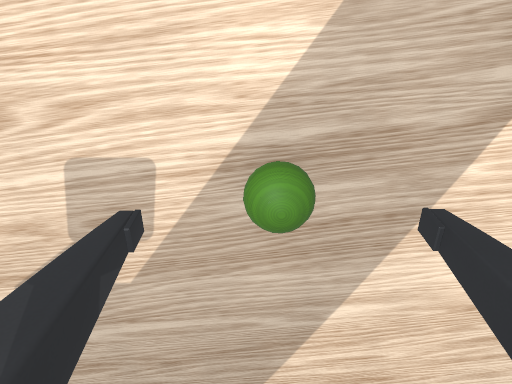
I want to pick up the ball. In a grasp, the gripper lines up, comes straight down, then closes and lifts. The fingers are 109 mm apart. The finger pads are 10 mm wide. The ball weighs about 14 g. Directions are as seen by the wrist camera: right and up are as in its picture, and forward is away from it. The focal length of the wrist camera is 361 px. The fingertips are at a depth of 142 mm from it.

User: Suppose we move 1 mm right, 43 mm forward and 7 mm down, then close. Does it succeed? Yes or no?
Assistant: No

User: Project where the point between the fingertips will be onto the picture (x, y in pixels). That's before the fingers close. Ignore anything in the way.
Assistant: (278, 226)

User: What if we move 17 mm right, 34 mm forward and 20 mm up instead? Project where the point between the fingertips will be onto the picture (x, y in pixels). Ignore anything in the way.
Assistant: (310, 172)
